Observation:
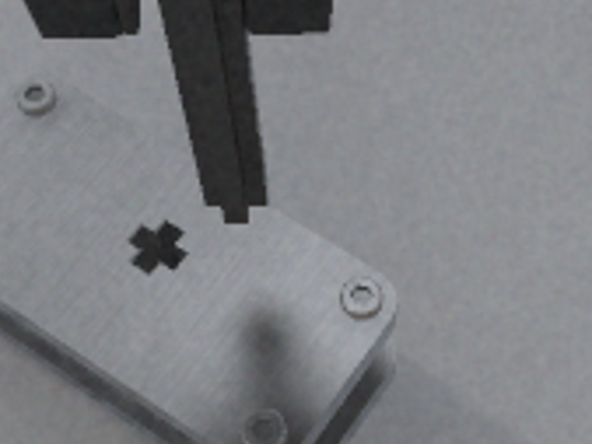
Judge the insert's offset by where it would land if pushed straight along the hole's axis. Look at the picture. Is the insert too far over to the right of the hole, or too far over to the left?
right
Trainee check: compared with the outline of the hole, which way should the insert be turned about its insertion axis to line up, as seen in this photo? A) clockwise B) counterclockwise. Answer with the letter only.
A
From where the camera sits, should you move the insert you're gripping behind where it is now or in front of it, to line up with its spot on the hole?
Behind
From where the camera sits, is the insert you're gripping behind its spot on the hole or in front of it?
In front
